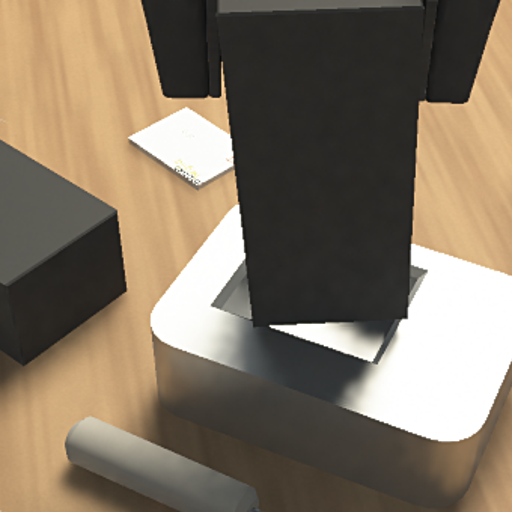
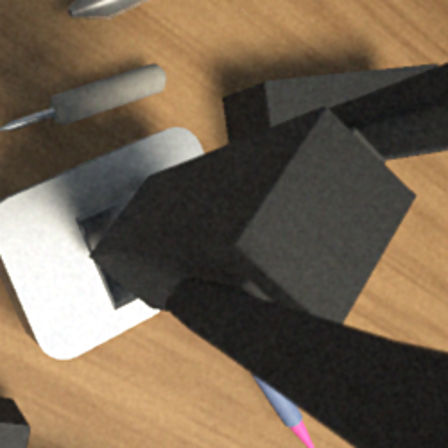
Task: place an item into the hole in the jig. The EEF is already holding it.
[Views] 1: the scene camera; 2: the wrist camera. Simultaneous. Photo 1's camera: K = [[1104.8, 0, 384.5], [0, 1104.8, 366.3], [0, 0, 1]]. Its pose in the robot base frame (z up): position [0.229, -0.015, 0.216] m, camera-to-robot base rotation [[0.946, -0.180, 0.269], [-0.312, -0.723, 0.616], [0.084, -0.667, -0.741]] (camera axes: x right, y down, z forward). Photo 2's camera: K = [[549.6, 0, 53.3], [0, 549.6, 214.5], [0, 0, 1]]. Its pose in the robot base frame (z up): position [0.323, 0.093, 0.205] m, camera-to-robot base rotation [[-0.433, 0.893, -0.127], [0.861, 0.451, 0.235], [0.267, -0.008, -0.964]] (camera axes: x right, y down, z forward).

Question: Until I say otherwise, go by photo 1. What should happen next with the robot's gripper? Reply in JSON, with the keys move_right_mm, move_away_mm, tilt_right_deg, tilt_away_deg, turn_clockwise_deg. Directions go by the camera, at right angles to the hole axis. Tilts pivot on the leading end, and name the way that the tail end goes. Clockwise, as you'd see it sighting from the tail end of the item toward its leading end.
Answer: {"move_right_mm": -1.2, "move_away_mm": 0.4, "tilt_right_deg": 4, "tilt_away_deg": 4, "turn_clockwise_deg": 26}
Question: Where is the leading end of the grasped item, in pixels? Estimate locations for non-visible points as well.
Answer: (327, 279)
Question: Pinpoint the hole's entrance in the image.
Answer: (322, 287)
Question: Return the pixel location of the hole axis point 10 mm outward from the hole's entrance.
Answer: (324, 257)
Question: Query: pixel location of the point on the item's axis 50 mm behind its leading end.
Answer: (322, 116)
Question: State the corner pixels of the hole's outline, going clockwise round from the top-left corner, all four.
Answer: (276, 225), (419, 272), (372, 356), (220, 303)
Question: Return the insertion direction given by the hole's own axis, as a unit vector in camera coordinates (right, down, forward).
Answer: [-0.08, 0.67, 0.74]
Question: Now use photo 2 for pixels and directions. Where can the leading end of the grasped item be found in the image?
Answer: (148, 241)
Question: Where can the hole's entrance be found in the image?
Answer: (147, 239)
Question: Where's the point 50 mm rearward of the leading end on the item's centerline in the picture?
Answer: (231, 231)
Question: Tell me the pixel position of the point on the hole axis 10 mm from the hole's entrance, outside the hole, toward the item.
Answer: (160, 240)
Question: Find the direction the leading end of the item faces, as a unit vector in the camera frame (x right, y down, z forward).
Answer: [-0.26, 0.10, 0.96]
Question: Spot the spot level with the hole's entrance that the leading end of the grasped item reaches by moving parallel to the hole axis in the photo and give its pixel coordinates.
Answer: (144, 241)
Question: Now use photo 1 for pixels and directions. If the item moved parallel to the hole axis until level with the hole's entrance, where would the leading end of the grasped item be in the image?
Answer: (327, 289)
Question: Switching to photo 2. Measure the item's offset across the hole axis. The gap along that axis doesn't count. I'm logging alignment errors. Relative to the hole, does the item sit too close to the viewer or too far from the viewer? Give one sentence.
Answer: It sits too close to the viewer.
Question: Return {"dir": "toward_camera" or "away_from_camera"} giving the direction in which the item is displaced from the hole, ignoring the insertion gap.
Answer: {"dir": "toward_camera"}
